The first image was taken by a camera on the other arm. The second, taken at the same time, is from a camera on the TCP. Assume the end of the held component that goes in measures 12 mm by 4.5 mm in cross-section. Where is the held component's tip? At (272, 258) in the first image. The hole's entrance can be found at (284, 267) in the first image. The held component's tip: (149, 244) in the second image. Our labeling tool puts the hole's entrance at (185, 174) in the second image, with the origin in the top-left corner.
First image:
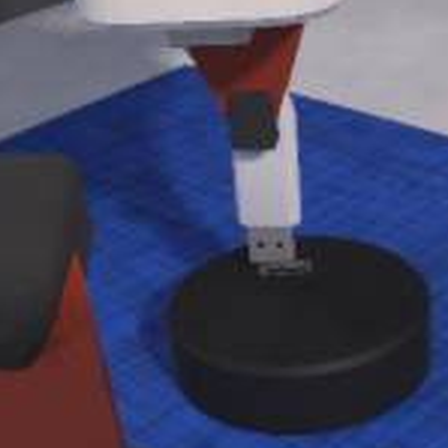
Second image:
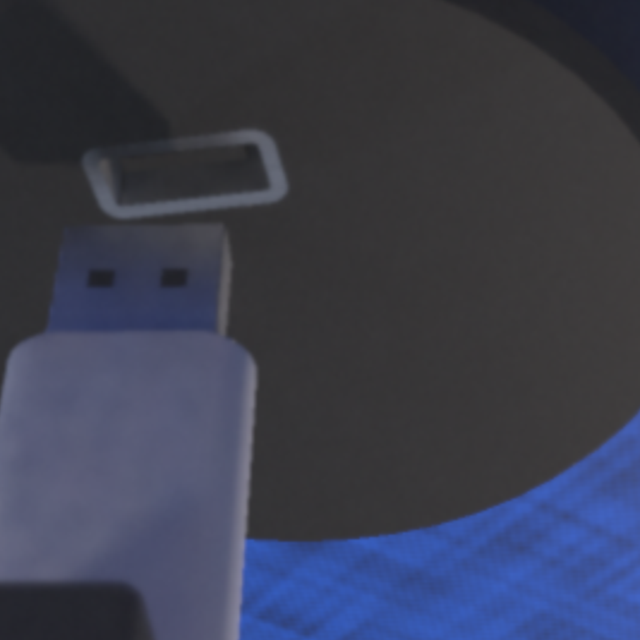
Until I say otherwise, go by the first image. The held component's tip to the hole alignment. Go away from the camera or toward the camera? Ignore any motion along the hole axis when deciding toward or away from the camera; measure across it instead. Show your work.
The first image: leading end at (272, 258), hole at (284, 267)
The second image: leading end at (149, 244), hole at (185, 174)
Let g be the gap along the axis, d the offset away from the first image's camera, and s the offset to the right in the first image
s ≈ -3.1 mm
In the first image it looks 2.8 mm out along the axis: 0.87 g + 0.49 d = 2.8
In the second image it looks 5.6 mm out along the axis: 0.69 g - 0.67 d - 0.28 s = 5.6
Solving: g = 4.6 mm, d = -2.4 mm
Final answer: Away
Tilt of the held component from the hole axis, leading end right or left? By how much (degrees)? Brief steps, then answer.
Leading end at (272, 258)
30 mm back along its center line: (265, 160)
If it were straight, that would be at (263, 160)
The difference has a component of 1.9 px right
At about 3.76 px/mm, that's 1.9 / 3.76 = 0.5 mm
Its rear end leans asin(0.5 / 30) = 1° that way, so its leading end points left
Final answer: Left, 1°
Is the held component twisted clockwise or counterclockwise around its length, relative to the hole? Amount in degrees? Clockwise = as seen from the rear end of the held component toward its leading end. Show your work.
Across its leading end, its midline runs from (251, 258) to (294, 258)
Matched to the hole, that would run from (251, 260) to (294, 257)
So it's rolled about 8° clockwise
Final answer: Clockwise, 8°
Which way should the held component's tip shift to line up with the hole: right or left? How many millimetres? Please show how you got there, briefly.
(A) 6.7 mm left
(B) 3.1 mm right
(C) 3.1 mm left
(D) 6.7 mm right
Leading end at (272, 258), hole at (284, 267)
Gap along the axis ≈ 4.6 mm
Pushed straight in, it lands at (273, 272)
Its miss has a component of 11.1 px left
Scale that way ≈ 3.57 px/mm
Offset = 11.1 / 3.57 = 3.1 mm
Final answer: B
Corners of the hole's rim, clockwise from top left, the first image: (262, 265), (306, 261), (307, 270), (262, 273)
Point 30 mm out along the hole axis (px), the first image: (276, 171)
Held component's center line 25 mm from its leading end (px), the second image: (115, 513)
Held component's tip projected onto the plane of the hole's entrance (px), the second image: (155, 201)
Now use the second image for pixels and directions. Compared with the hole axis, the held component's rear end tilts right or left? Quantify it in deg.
Right, 1°
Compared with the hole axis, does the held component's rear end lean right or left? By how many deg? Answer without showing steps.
Right, 1°
